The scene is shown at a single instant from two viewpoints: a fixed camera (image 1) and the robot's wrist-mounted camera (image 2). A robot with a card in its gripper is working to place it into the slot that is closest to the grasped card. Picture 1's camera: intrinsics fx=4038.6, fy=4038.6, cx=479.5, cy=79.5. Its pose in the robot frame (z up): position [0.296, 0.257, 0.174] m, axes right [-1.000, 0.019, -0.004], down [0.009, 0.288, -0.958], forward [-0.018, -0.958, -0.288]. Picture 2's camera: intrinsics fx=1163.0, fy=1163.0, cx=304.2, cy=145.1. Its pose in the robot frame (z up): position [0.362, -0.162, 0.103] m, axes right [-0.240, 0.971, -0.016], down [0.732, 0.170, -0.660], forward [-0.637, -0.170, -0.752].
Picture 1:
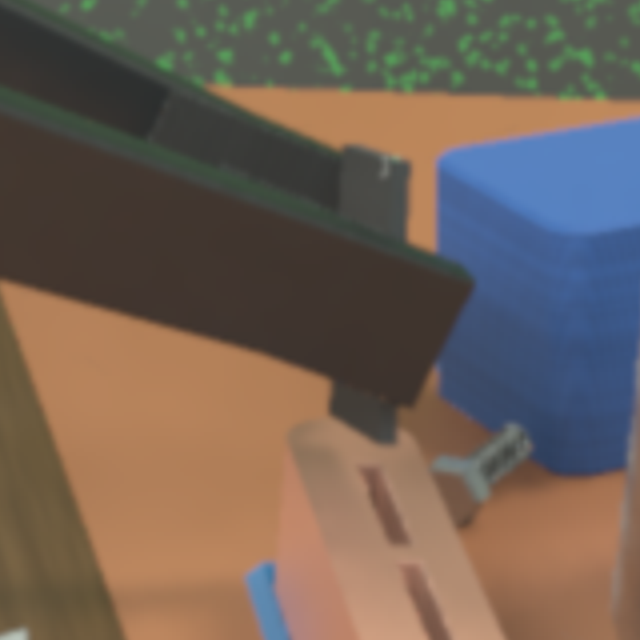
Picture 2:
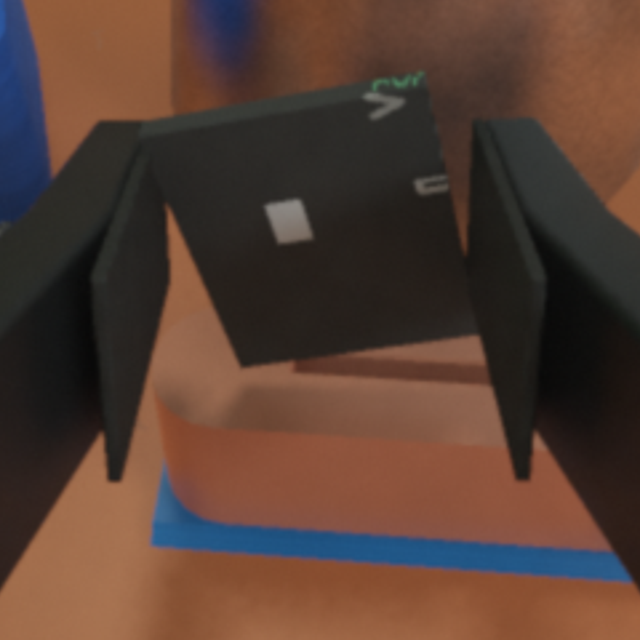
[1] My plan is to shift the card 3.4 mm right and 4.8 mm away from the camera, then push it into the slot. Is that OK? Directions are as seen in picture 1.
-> Not yet. That move goes the wrong way. Tilt the card's tail end 13° towards the camera, pivoting on its leading end. Roll it 4° clockwise, as seen from its tail end. Move the card 3.4 mm right and 4.8 mm towards the camera. Then slide it straight in.
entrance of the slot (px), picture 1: x=385, y=503
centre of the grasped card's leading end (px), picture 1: x=361, y=431
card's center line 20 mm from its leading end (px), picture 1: x=370, y=256
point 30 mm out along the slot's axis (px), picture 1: x=406, y=253
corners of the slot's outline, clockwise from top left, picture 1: x=358, y=463, x=379, y=463, x=413, y=545, x=391, y=545
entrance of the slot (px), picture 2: x=409, y=368
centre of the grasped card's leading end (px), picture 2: x=358, y=345
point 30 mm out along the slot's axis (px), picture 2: x=428, y=162
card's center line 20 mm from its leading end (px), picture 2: x=312, y=205
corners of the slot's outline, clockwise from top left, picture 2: x=294, y=351, x=527, y=365, x=528, y=385, x=292, y=370
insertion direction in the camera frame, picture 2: [0.01, 0.73, 0.69]
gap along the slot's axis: 6.6 mm
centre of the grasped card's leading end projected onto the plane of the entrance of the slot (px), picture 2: x=357, y=384
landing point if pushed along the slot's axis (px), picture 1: x=357, y=485
